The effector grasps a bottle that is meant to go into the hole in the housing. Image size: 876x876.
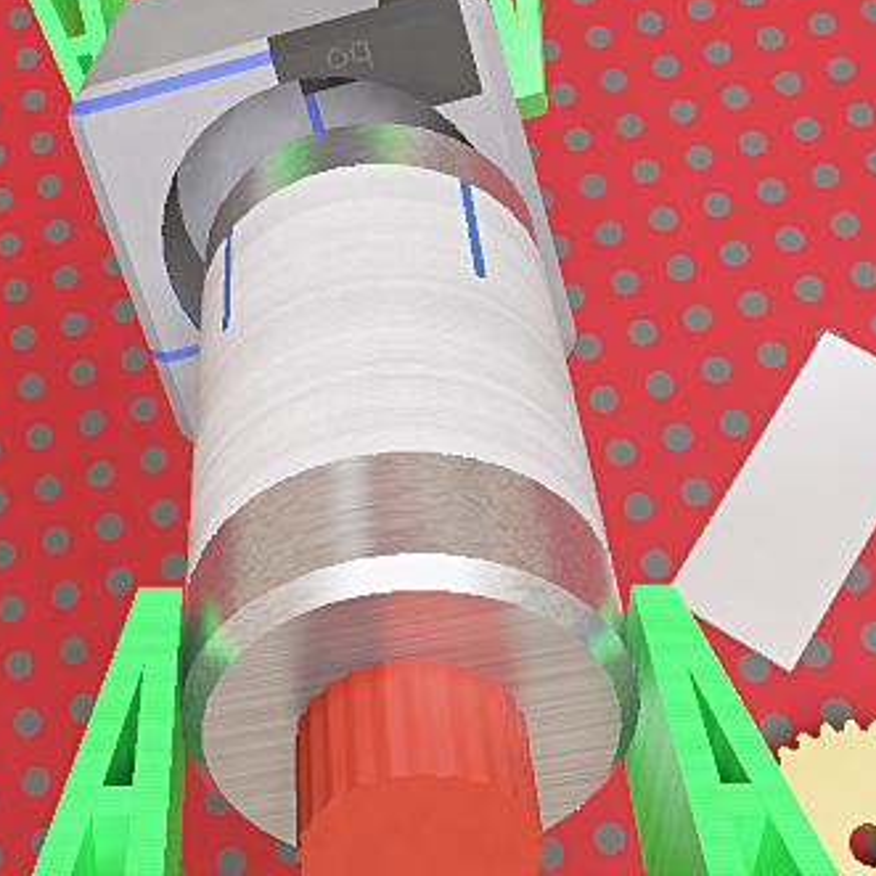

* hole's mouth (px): (331, 240)
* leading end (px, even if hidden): (370, 257)
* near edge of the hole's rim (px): (335, 77)
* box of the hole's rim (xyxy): [162, 78, 502, 390]
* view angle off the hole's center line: 23°
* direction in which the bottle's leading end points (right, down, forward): [0.00, -0.57, 0.82]
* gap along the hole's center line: 7 mm
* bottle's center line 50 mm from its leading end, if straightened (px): (370, 459)
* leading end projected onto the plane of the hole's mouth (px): (370, 236)
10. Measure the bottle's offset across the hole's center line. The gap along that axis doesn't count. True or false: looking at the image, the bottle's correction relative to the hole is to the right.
False
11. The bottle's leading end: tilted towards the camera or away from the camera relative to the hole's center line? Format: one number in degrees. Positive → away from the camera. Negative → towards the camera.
-12
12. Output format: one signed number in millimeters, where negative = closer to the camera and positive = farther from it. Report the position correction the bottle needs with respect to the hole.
1
